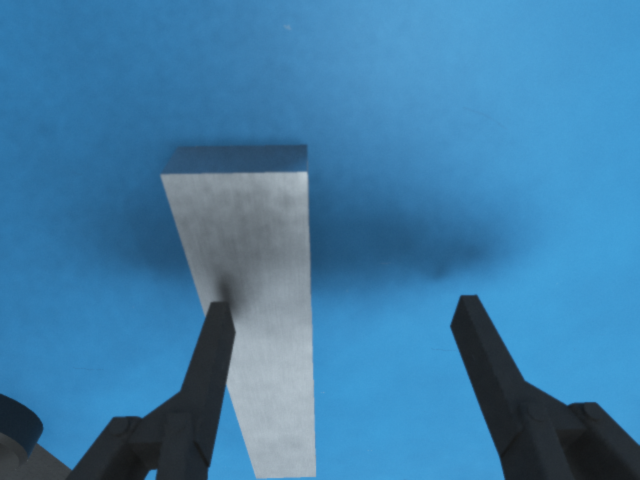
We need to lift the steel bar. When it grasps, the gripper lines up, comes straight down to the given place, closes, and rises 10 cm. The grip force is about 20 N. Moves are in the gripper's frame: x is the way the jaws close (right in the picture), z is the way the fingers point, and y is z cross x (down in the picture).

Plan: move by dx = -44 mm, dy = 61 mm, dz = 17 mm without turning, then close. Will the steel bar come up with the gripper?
Yes
